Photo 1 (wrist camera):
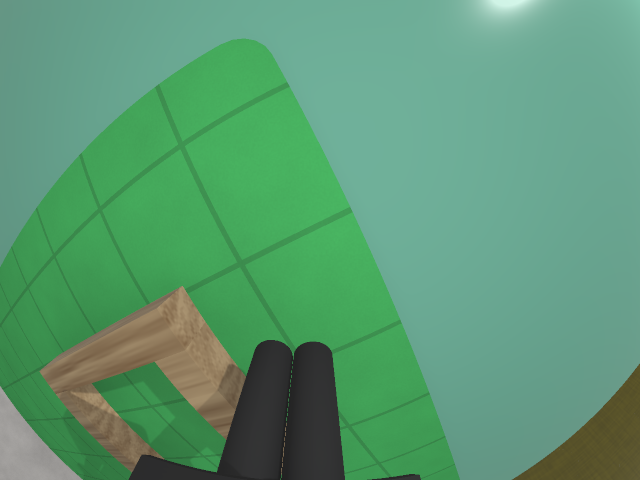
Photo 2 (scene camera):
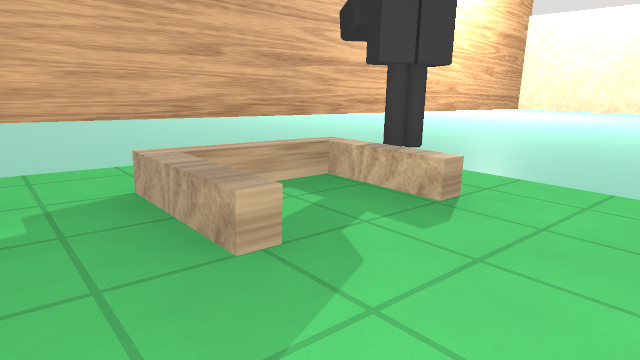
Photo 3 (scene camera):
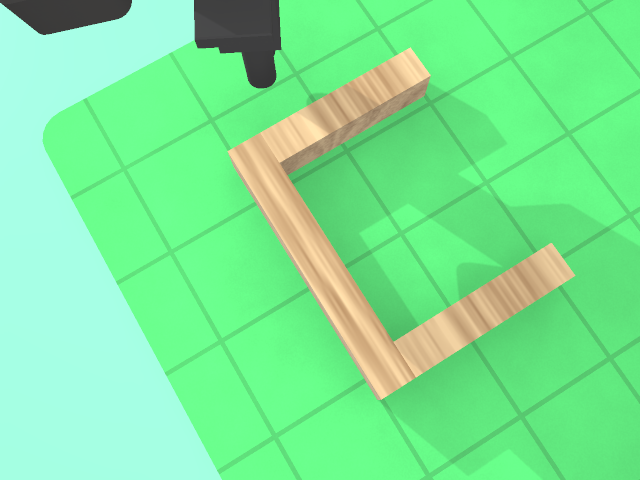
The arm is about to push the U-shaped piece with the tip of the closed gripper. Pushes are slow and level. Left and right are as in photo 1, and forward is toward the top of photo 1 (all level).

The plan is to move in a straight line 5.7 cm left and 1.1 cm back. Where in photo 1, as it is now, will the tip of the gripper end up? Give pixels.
[155, 364]

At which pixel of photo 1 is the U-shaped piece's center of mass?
[132, 398]

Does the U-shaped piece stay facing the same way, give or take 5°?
No
